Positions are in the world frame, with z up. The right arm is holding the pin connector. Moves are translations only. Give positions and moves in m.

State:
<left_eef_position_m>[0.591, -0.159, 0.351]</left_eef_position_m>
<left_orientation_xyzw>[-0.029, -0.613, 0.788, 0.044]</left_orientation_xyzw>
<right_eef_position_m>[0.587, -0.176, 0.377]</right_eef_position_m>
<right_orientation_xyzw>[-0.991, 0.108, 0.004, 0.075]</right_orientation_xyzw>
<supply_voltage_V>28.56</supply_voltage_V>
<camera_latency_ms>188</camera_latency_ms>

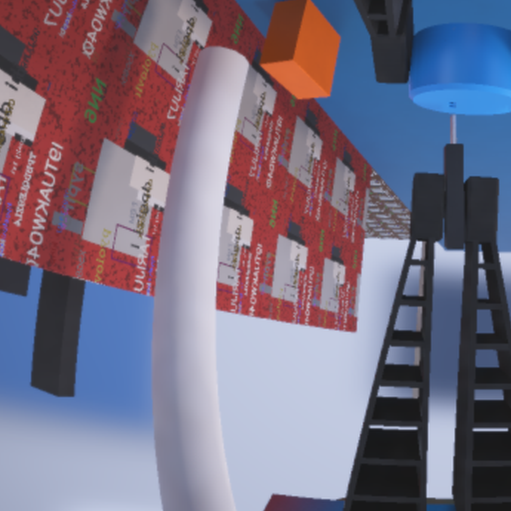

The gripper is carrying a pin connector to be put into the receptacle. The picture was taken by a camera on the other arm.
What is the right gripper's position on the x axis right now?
0.587 m
